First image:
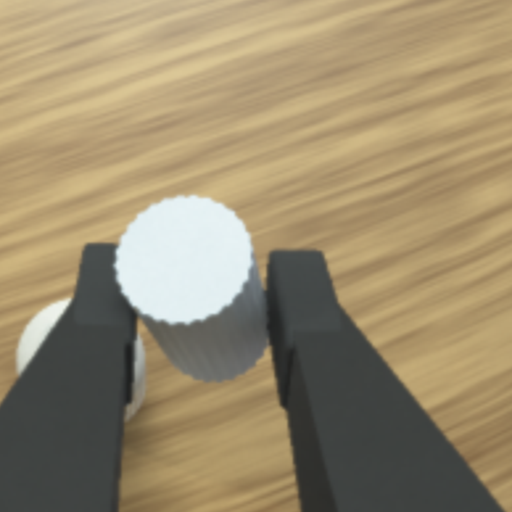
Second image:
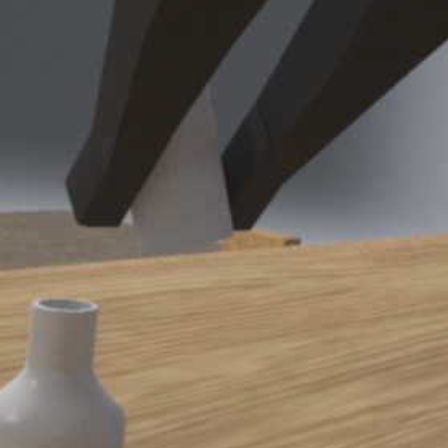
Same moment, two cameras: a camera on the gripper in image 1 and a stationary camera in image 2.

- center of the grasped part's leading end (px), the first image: (215, 328)
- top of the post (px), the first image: (70, 347)
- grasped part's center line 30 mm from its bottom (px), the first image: (185, 262)
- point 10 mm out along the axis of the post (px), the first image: (65, 340)
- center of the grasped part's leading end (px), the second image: (186, 243)
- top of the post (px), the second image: (65, 304)
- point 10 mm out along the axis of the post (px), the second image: (70, 253)
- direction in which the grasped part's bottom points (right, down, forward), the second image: [0.16, 0.98, 0.08]
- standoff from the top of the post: 12.0 mm
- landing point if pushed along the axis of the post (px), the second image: (180, 300)
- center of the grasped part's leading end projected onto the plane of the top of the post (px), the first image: (211, 338)

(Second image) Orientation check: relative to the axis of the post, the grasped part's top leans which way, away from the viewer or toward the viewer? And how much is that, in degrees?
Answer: away, 3°

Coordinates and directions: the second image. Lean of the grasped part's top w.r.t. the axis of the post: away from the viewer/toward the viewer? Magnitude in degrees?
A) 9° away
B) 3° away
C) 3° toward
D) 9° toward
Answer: B

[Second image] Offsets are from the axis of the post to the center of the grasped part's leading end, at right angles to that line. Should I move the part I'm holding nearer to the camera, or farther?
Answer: I should move it nearer.

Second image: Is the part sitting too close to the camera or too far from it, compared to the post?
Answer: Too far

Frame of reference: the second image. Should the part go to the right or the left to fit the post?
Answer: It should go to the left.

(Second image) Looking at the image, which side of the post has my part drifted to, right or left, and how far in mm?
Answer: Right, 22.3 mm

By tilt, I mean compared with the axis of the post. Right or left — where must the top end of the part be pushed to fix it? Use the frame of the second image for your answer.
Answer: It must be pushed to the right.

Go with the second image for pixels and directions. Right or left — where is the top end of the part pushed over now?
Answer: It is pushed over to the left.

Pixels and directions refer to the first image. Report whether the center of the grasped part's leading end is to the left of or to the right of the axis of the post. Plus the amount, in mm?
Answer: right, 26.2 mm

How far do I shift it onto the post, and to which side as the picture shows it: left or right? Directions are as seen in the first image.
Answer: 26.2 mm to the left

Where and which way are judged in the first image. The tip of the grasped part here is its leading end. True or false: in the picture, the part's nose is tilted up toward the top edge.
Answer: False
